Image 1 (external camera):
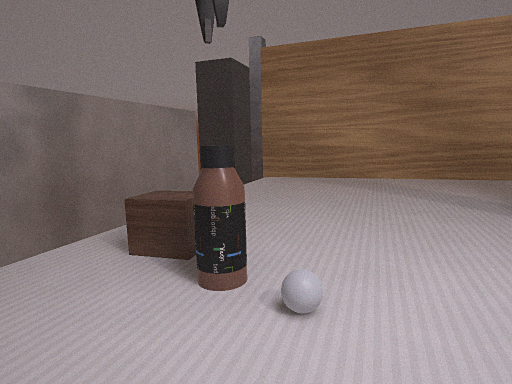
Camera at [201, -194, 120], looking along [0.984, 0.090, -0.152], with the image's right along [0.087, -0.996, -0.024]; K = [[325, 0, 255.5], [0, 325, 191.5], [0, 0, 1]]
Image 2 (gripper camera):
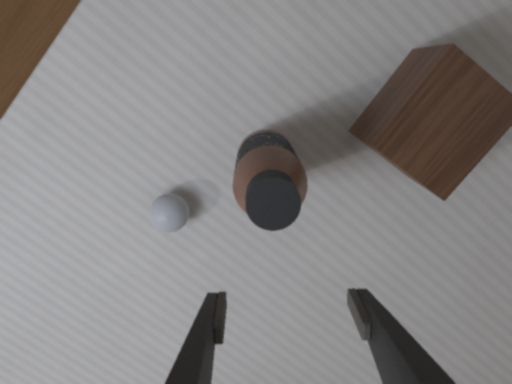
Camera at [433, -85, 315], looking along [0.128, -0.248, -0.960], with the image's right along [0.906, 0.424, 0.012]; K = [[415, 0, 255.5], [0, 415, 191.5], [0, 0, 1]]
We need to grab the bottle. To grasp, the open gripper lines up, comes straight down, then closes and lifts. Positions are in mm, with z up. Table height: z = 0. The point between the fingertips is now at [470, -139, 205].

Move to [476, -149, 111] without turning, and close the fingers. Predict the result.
It slips out as the fingers close.

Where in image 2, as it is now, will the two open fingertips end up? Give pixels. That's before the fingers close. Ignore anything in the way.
[239, 223] and [307, 221]

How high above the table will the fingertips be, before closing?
111 mm

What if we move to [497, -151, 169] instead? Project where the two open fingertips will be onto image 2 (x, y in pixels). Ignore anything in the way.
[280, 301] and [371, 299]

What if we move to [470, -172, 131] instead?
[208, 273] and [281, 271]

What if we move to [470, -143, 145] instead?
[230, 234] and [312, 232]
